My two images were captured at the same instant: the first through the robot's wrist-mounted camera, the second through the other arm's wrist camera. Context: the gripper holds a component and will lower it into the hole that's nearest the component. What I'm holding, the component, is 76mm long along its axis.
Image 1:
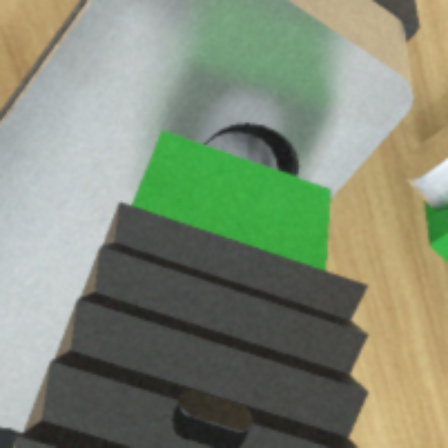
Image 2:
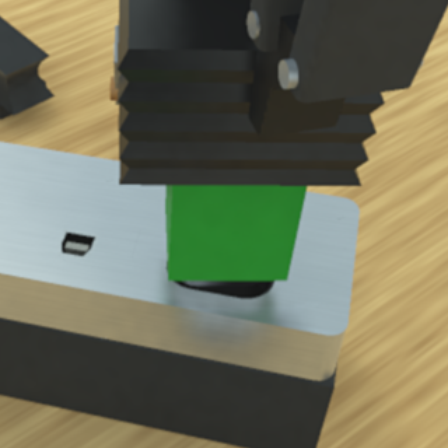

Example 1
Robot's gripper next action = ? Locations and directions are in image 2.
Roll the component 14.9° clockwise, as seen from its tail end. Then slide it straight in.

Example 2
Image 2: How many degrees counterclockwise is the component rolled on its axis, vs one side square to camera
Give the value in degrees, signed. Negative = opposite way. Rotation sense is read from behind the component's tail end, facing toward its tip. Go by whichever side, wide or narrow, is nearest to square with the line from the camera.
9.2

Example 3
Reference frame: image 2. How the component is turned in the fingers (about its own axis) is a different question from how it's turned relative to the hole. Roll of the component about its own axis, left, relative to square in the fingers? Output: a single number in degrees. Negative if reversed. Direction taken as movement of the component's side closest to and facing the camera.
13.5
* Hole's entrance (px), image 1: (226, 193)
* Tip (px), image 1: (225, 195)
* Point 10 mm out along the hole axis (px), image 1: (217, 234)
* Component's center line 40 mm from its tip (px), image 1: (175, 393)
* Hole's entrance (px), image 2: (220, 270)
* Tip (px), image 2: (220, 268)
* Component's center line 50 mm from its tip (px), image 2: (238, 119)
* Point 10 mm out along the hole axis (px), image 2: (222, 245)
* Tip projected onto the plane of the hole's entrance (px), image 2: (220, 270)
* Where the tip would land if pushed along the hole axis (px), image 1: (225, 193)

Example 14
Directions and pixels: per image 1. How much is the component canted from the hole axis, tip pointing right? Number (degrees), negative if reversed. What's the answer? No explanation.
1.3

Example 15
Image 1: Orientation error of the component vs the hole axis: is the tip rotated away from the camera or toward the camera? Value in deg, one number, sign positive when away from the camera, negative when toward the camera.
1.9

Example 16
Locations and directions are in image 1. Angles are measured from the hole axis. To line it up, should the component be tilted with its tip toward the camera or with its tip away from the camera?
Tilt it 1.9° with its tip toward the camera.
